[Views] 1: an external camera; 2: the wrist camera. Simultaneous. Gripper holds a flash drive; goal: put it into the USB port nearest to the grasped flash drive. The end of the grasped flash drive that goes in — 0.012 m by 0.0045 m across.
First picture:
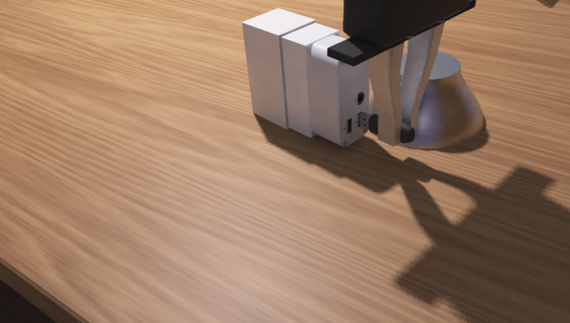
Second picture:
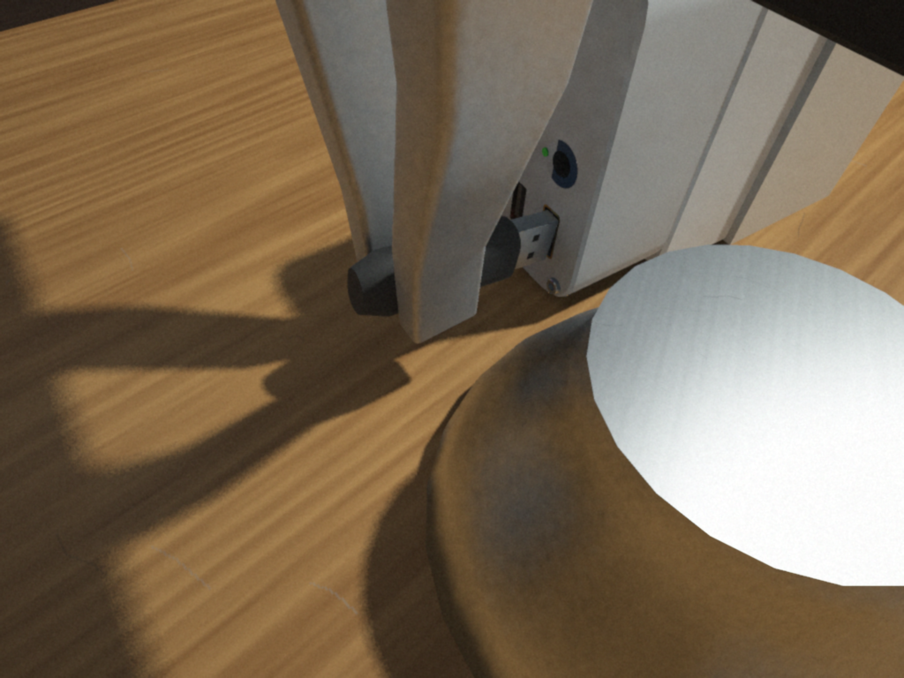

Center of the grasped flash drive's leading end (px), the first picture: [361, 119]
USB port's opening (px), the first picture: [359, 119]
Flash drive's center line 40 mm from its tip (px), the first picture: [401, 132]
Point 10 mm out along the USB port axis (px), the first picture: [369, 124]
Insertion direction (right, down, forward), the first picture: [-0.67, -0.38, 0.64]
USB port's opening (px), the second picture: [547, 232]
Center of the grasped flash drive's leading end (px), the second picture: [546, 235]
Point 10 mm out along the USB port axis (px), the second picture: [513, 246]
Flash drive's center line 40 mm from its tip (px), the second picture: [396, 279]
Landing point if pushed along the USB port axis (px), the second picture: [549, 234]
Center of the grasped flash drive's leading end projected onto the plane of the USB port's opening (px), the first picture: [360, 119]
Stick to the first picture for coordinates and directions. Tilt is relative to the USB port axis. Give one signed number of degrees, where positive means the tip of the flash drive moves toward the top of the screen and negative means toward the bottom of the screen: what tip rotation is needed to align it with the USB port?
5
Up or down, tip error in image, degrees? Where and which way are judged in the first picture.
Down 5°
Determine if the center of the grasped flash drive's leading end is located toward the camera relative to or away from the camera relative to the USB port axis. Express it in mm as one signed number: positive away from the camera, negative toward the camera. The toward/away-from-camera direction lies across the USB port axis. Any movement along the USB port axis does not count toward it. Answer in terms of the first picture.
0.5
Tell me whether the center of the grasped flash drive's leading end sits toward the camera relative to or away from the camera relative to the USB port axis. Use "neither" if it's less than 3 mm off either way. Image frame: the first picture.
neither
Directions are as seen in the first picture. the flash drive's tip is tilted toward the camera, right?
no
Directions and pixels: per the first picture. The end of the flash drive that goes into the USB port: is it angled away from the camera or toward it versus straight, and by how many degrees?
Away from the camera, 5°
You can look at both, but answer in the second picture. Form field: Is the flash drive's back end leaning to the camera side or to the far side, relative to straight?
The back end leans 5° to the camera side.
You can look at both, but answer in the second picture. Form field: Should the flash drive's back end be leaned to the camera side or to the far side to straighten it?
The back end should be leaned 5° to the far side.
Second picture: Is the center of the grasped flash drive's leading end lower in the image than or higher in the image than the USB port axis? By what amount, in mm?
Lower, 0.5 mm
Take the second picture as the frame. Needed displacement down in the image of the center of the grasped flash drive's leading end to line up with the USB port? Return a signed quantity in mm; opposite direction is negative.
-0.5
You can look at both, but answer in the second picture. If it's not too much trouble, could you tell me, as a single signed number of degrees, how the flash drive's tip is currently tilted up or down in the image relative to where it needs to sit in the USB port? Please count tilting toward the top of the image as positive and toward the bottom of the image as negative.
-5°
